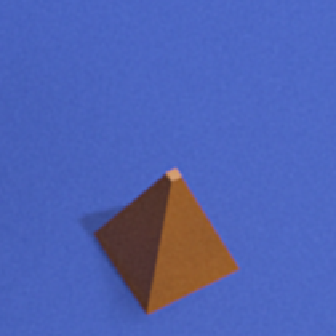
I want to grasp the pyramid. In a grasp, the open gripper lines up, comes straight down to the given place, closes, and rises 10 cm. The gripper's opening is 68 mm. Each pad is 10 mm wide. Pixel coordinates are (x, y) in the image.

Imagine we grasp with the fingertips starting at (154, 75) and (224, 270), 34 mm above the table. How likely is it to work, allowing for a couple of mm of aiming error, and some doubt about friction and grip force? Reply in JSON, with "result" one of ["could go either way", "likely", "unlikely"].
{"result": "could go either way"}
